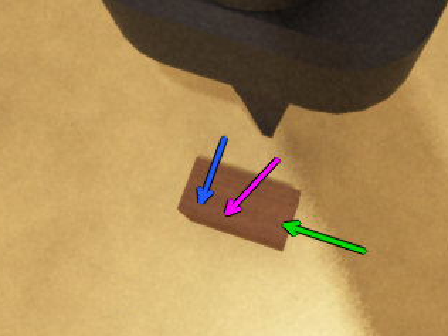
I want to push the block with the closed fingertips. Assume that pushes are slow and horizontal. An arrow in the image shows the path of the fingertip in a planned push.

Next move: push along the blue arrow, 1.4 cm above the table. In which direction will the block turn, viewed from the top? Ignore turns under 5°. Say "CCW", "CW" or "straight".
CCW
